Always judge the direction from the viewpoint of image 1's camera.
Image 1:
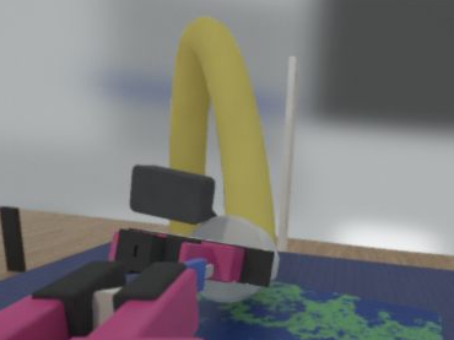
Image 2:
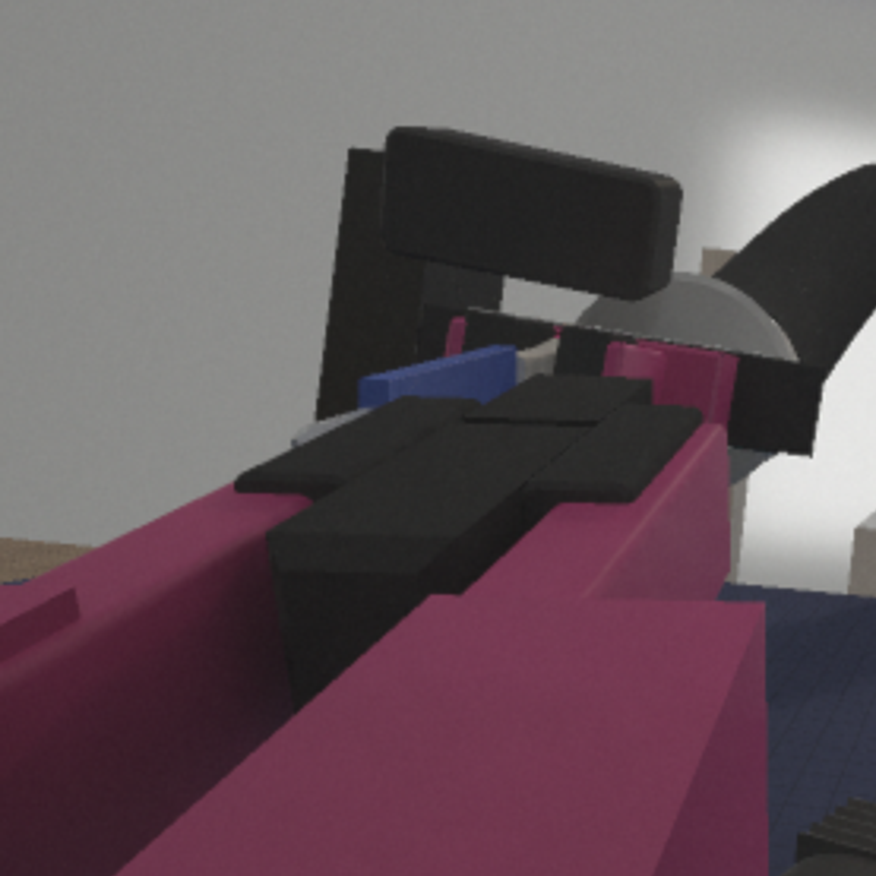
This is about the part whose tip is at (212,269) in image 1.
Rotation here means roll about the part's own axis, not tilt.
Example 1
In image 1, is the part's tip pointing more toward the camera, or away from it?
Away

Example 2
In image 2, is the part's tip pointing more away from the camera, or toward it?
Toward
